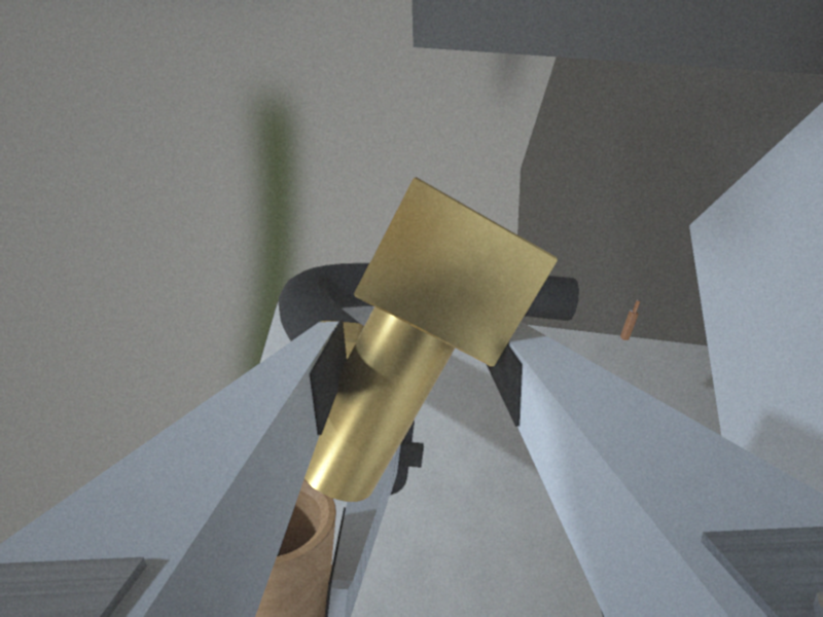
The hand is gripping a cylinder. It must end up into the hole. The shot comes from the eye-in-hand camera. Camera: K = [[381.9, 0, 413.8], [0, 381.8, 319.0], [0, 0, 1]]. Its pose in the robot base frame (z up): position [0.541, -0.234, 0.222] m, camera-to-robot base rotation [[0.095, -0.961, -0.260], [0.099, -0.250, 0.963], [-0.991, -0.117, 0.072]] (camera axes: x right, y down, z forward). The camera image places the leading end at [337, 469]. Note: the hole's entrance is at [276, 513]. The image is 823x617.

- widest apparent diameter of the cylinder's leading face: 84 px
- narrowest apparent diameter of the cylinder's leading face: 51 px
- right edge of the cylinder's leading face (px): [374, 480]
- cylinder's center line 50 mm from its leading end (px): [418, 320]
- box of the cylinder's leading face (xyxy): [297, 441, 374, 501]
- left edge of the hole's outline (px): [227, 516]
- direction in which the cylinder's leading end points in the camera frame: [-0.47, 0.87, 0.16]
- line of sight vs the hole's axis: 48°
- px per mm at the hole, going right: 3.8
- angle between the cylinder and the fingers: 95°
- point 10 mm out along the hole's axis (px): [277, 483]
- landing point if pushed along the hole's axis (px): [334, 501]

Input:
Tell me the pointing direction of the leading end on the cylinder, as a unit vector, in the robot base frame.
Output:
[-0.92, -0.11, 0.38]

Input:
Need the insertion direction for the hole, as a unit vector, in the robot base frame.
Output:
[-1.00, 0.00, 0.03]

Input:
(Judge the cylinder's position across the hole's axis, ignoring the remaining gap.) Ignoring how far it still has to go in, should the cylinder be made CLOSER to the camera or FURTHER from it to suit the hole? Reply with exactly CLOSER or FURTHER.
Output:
CLOSER

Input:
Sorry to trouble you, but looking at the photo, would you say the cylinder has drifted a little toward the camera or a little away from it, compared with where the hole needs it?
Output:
away

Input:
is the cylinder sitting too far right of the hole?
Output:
yes

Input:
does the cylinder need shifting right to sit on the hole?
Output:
no
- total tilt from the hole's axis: 21°
